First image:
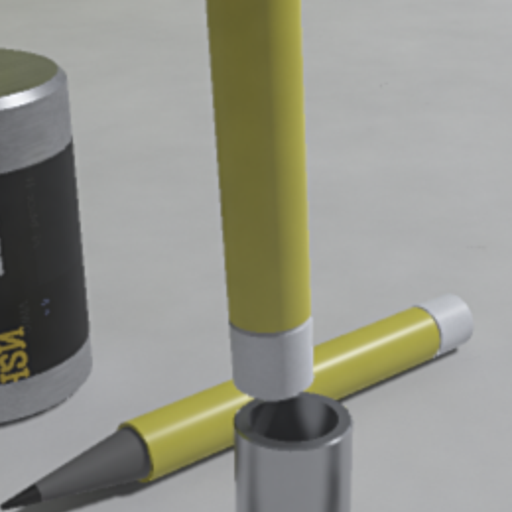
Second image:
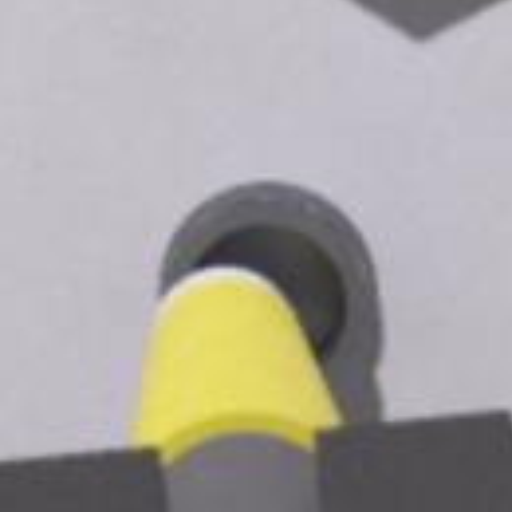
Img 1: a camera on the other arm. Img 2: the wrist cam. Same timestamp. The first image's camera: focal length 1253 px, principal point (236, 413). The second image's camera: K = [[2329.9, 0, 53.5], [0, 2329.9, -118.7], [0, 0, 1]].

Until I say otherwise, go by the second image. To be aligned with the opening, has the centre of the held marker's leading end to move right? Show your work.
Leading end at (225, 341), opening at (265, 306)
Gap along the axis ≈ 5.7 mm
Pushed straight in, it lands at (226, 338)
Its miss has a component of 39.5 px left
Scale that way ≈ 9.45 px/mm
Offset = 39.5 / 9.45 = 4.2 mm
Answer: yes
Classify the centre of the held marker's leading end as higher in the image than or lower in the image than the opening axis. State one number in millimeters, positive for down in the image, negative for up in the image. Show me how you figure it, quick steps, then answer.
Leading end at (225, 341), opening at (265, 306)
Gap along the axis ≈ 5.7 mm
Pushed straight in, it lands at (226, 338)
Its miss has a component of 31.7 px down in the image
Scale that way ≈ 9.57 px/mm
Offset = 31.7 / 9.57 = 3.3 mm
Answer: 3.3
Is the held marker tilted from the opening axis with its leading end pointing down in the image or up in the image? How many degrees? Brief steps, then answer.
Leading end at (225, 341)
50 mm back along its center line: (232, 405)
If it were straight, that would be at (210, 380)
The difference has a component of 25.0 px down in the image
At about 12.37 px/mm, that's 25.0 / 12.37 = 2.0 mm
Its rear end leans asin(2.0 / 50) = 2° that way, so its leading end points up in the image
Answer: up, 2°
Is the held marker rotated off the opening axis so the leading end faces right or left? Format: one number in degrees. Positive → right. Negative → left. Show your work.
Leading end at (225, 341)
50 mm back along its center line: (232, 405)
If it were straight, that would be at (210, 380)
The difference has a component of 21.5 px right
At about 12.15 px/mm, that's 21.5 / 12.15 = 1.8 mm
Its rear end leans asin(1.8 / 50) = 2° that way, so its leading end points left
Answer: -2
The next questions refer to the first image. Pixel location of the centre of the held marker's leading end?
(273, 382)
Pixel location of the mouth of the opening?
(293, 418)
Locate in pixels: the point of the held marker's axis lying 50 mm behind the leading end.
(259, 127)
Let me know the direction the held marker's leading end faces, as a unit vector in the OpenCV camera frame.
[0.06, 0.85, 0.52]
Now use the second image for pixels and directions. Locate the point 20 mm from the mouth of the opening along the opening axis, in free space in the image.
(264, 316)
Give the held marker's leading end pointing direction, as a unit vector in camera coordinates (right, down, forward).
[0.06, 0.09, 0.99]
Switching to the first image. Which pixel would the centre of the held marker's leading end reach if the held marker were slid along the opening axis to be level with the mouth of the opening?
(273, 408)
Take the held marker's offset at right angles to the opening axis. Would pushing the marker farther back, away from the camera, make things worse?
Yes
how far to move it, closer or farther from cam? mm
closer, 3.9 mm
